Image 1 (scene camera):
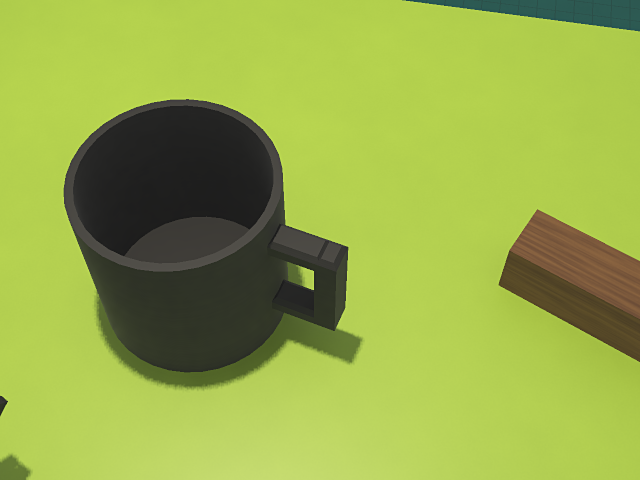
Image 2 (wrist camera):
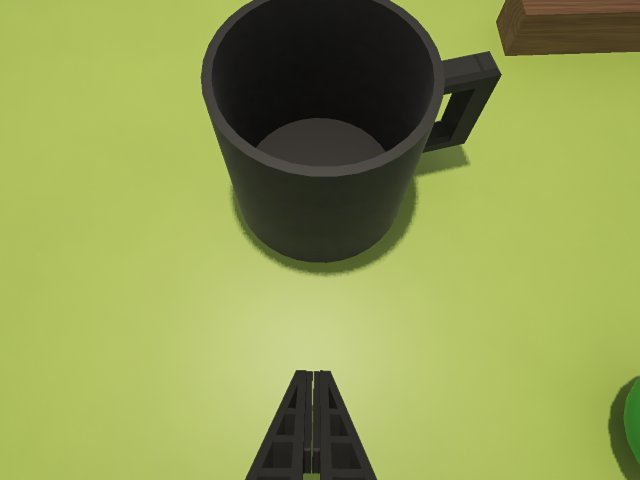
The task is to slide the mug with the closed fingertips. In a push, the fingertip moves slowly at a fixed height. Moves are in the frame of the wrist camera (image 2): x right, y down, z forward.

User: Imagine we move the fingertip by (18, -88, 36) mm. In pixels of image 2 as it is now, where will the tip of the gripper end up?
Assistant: (360, 131)

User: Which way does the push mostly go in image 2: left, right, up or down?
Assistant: up

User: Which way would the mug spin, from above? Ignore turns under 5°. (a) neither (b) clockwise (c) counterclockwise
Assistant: c
